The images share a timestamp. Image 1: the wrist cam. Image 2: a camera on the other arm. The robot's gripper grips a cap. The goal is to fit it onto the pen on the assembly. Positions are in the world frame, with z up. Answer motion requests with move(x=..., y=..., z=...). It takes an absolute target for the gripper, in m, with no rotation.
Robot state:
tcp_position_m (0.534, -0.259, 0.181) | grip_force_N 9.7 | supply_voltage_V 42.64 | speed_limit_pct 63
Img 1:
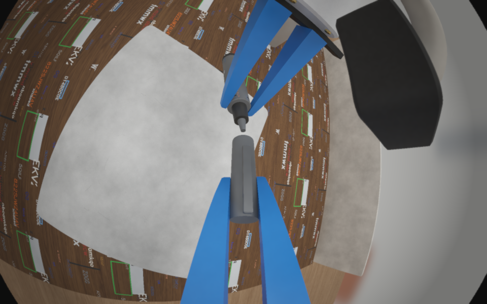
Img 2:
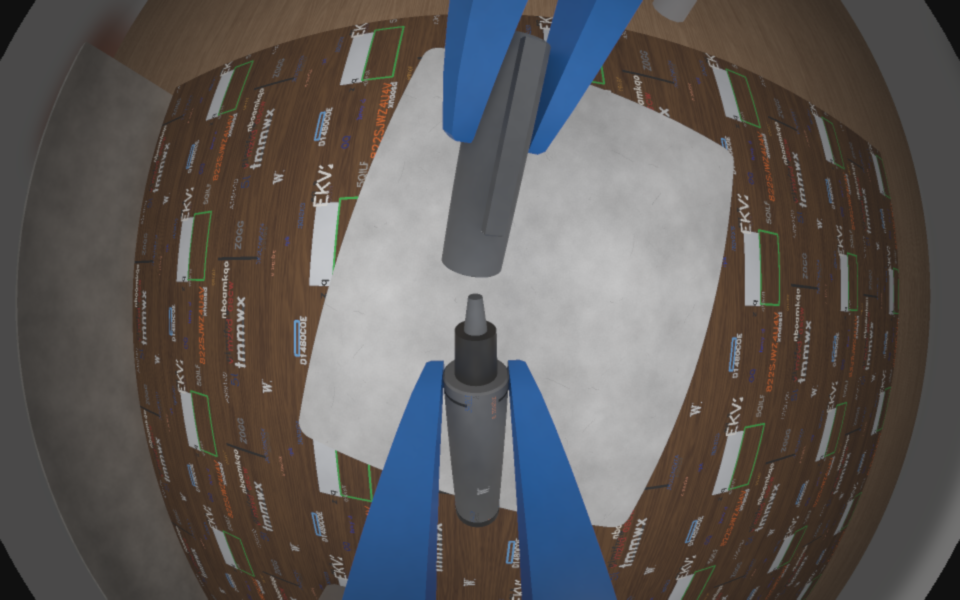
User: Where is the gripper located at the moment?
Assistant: (0.534, -0.259, 0.181)

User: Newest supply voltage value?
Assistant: 42.64 V
